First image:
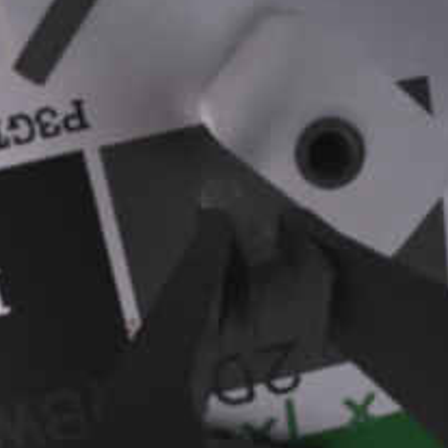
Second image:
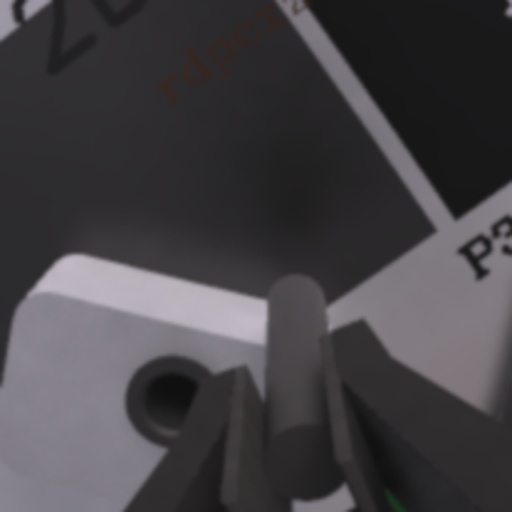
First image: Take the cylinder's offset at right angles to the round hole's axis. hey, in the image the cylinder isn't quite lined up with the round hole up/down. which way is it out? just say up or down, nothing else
down
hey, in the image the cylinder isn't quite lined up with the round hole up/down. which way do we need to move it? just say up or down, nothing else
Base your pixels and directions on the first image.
up
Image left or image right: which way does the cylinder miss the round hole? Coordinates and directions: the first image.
Image left
